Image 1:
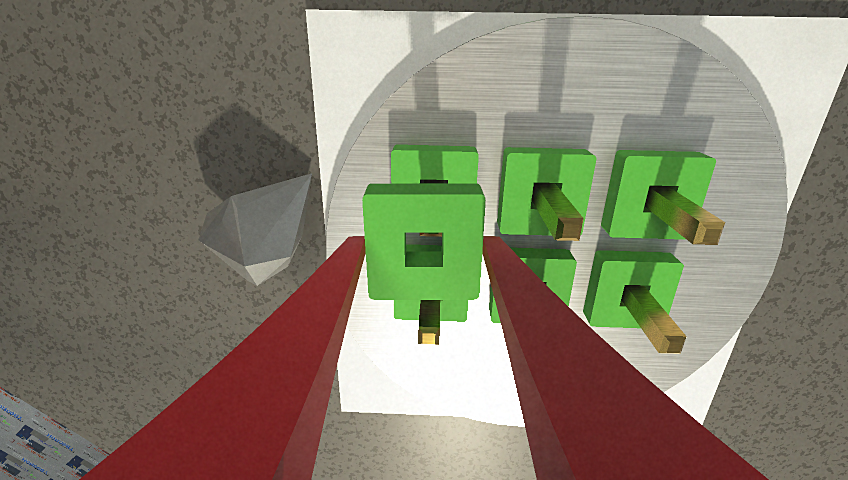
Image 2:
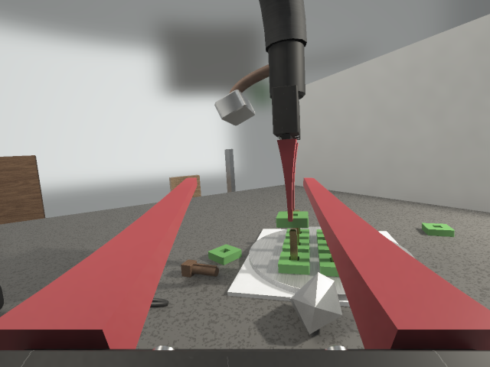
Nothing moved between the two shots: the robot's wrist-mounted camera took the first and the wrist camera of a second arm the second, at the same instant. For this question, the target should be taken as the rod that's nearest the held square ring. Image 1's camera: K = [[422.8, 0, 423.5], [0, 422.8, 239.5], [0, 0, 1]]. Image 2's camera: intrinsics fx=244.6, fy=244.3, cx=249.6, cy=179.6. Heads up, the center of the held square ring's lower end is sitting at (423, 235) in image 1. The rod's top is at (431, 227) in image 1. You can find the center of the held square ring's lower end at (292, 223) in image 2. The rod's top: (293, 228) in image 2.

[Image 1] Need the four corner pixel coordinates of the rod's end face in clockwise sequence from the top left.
(424, 220), (439, 220), (438, 234), (424, 233)
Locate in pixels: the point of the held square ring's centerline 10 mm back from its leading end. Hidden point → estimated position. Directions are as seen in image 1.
(423, 247)
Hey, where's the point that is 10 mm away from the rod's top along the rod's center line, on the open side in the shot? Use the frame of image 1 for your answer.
(431, 238)
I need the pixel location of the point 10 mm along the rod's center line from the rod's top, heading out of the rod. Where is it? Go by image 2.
(292, 221)
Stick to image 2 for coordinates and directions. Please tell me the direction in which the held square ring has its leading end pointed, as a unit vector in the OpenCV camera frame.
[0.05, 1.00, 0.08]
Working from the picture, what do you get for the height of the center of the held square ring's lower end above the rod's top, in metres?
0.008 m
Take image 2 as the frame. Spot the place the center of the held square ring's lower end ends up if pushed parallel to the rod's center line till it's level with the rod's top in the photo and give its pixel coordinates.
(293, 229)
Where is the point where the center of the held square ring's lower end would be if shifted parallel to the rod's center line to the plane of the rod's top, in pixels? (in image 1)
(424, 227)
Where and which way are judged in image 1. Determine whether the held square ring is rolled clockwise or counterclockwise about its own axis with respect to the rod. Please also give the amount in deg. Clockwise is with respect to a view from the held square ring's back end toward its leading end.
counterclockwise, 0.9°
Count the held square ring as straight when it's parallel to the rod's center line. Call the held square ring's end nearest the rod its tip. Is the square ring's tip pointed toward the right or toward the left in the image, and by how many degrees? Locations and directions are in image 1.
Toward the left, 2.2°
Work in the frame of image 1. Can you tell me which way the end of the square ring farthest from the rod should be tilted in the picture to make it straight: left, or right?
Left
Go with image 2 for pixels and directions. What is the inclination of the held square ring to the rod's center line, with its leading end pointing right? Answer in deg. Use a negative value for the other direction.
-0.2
